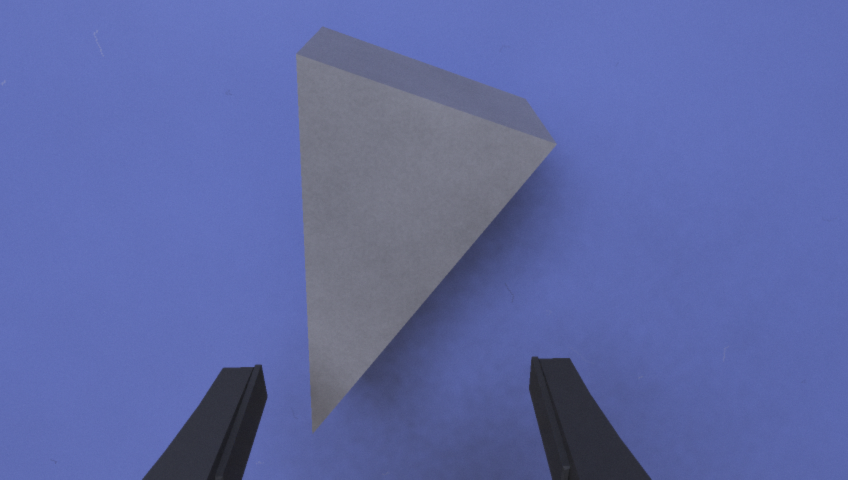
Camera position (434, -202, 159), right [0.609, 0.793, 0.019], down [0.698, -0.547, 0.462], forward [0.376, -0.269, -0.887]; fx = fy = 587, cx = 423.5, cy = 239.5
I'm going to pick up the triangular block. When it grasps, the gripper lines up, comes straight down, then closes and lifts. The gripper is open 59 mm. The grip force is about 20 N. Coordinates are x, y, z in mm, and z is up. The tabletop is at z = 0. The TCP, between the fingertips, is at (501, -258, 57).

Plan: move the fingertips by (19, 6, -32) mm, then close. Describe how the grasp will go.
A finger hits the triangular block on the way in.
